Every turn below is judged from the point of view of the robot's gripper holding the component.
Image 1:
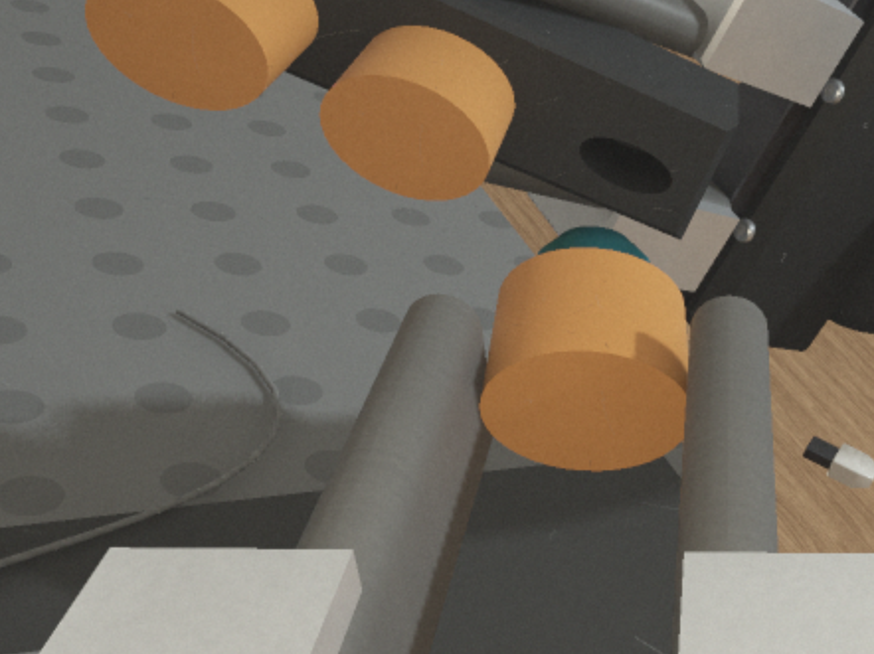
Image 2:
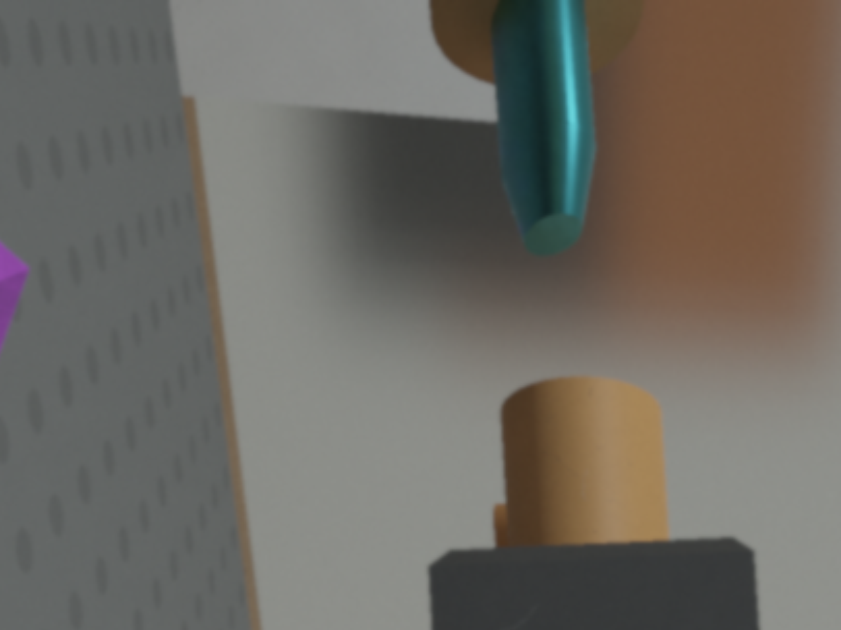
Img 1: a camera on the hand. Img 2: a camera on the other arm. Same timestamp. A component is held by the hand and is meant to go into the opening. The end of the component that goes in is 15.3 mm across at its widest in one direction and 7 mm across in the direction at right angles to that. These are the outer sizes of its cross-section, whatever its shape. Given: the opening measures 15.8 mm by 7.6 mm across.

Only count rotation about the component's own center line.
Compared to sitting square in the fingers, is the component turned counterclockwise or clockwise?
Clockwise
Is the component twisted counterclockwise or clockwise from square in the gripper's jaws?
Clockwise
